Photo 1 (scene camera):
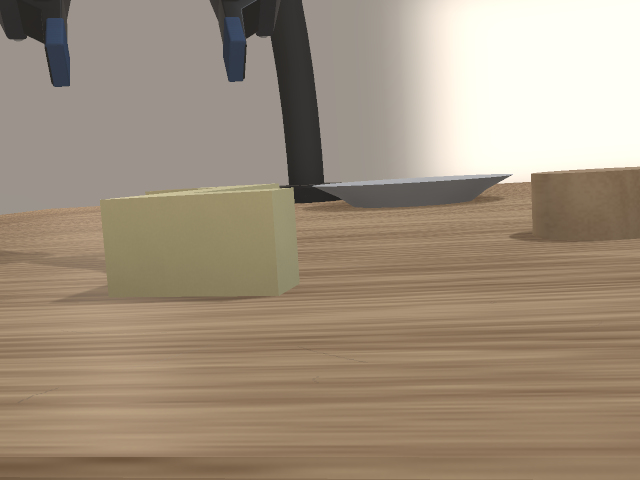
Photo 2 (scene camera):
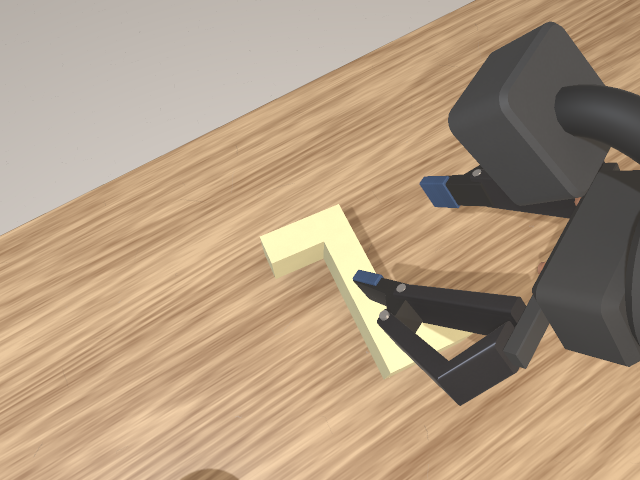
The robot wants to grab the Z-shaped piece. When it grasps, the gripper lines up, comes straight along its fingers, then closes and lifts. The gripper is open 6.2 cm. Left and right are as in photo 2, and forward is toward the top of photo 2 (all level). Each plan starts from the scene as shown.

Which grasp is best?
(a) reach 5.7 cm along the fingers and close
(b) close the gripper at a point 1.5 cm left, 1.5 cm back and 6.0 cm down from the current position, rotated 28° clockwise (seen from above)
(b)

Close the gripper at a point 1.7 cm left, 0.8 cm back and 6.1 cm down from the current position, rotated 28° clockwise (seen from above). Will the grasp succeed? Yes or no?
Yes

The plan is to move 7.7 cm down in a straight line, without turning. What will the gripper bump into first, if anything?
The Z-shaped piece

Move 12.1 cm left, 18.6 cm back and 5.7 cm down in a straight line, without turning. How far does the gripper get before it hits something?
About 18.7 cm

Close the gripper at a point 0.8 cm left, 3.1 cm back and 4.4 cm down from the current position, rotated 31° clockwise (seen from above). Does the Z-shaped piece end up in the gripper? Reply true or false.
false
